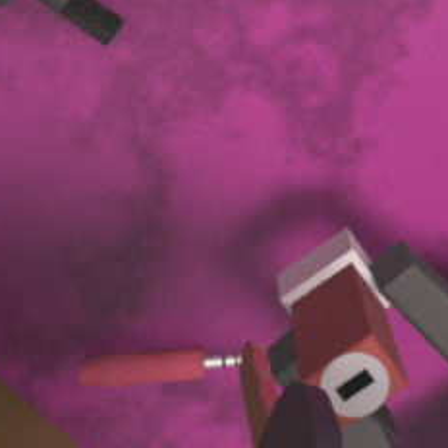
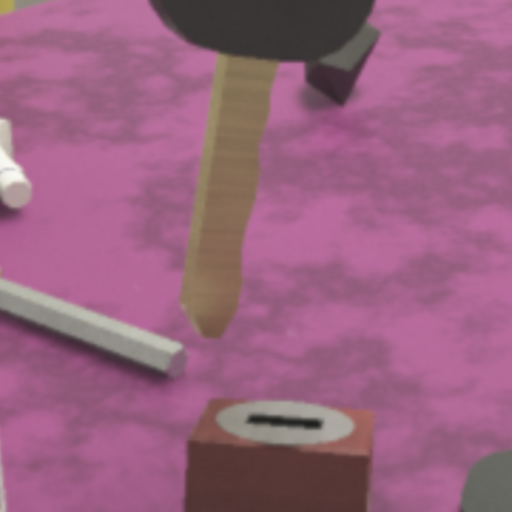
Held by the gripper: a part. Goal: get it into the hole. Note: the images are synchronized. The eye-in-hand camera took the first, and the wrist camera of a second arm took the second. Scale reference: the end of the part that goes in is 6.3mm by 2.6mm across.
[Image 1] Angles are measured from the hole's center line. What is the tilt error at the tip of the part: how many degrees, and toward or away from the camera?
3° away from the camera

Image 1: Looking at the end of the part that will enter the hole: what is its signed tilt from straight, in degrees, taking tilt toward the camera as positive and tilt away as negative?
-3°

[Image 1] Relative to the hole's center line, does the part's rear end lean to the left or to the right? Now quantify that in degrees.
Right, 5°

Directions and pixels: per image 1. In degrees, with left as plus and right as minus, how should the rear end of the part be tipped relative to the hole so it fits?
+5°

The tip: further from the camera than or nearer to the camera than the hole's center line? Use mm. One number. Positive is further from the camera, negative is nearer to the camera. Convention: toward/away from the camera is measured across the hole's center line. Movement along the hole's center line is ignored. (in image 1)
-11

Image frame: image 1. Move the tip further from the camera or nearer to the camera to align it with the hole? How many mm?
Further, 11 mm

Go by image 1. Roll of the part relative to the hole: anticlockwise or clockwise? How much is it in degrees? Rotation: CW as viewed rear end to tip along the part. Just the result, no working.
Anticlockwise, 32°

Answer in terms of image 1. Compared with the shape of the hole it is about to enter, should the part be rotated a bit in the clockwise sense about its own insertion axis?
Yes
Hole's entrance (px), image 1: (354, 385)
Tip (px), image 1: (250, 348)
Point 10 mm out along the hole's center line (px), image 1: (362, 418)
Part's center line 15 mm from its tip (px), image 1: (260, 392)
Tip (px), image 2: (207, 334)
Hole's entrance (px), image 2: (285, 422)
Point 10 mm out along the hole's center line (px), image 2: (290, 310)
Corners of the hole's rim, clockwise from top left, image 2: (249, 413), (324, 419), (321, 430), (244, 424)
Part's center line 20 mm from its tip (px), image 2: (237, 141)
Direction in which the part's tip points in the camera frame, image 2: [-0.15, 0.99, 0.02]
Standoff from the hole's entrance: 3 mm
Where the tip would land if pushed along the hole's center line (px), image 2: (206, 360)
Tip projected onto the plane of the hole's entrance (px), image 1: (250, 340)
